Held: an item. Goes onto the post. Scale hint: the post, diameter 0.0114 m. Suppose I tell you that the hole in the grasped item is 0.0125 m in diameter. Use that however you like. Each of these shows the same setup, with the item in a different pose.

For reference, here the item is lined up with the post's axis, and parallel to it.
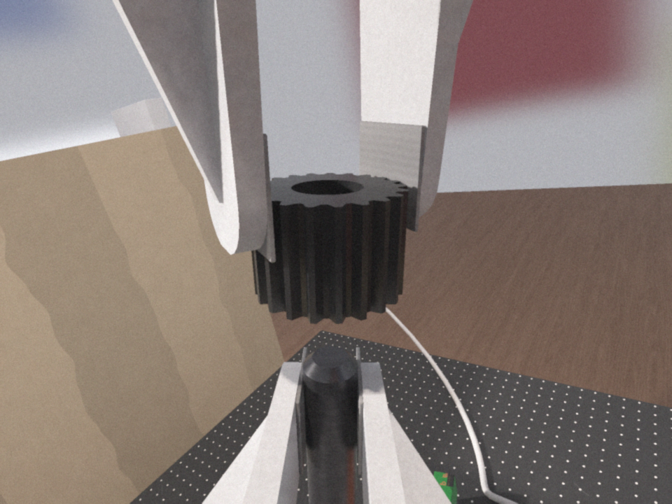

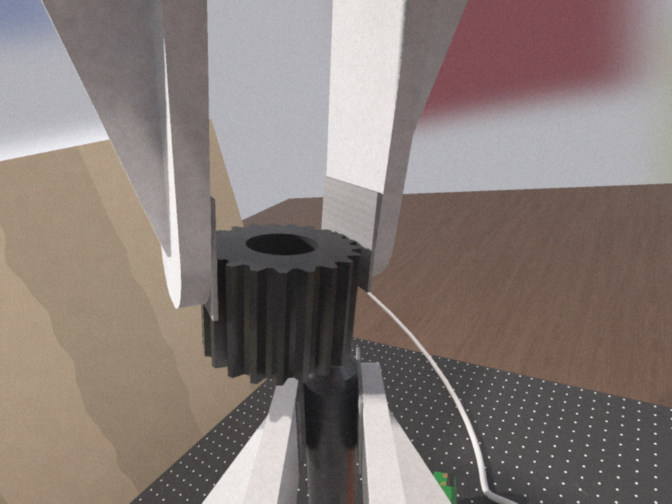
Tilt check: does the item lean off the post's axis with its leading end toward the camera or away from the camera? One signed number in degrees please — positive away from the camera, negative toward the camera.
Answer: -2
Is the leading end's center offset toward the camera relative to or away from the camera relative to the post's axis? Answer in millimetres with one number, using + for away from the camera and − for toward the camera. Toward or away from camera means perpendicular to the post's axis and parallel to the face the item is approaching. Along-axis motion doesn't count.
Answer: -3
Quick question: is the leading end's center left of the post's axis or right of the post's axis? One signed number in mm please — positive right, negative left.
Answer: -10
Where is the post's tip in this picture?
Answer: [330, 356]
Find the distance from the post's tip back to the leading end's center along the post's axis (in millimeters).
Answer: 7 mm

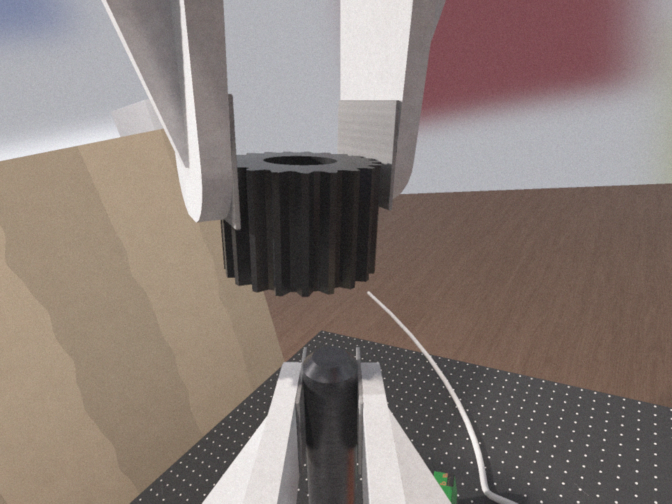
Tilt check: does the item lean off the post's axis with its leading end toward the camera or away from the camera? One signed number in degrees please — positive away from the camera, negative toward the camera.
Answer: -1
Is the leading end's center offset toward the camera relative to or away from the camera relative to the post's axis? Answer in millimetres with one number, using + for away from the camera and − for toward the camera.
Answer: 1
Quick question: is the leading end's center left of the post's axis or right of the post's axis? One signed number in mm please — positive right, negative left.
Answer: -5
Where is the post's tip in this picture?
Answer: [330, 356]
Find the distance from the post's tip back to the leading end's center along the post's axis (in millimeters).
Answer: 20 mm
